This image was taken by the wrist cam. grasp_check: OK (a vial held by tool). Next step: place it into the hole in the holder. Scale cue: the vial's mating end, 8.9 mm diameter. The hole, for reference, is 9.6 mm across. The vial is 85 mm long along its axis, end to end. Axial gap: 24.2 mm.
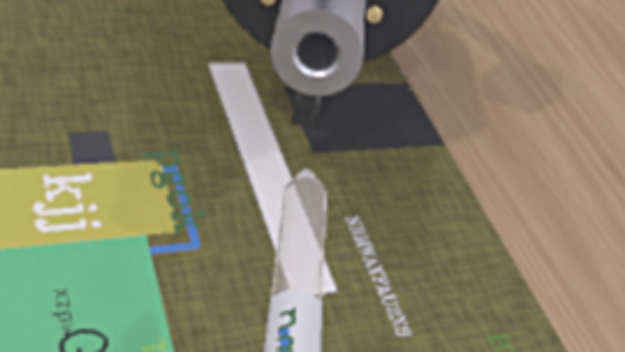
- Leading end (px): [306, 173]
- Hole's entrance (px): [317, 54]
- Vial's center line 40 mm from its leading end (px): [296, 300]
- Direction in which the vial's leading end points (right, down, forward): [-0.01, -0.60, 0.80]
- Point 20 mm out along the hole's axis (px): [311, 94]
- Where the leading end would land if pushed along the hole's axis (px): [313, 118]
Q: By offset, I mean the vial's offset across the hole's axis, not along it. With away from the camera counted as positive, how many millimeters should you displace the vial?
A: -17 mm
